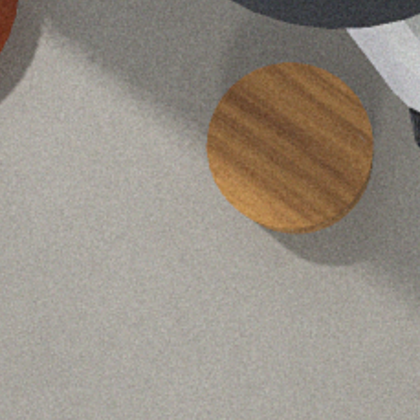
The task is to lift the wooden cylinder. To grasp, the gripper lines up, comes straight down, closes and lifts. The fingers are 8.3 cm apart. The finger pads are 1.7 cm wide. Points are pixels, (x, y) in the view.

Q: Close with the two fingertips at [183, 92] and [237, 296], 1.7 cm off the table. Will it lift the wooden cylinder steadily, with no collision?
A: No
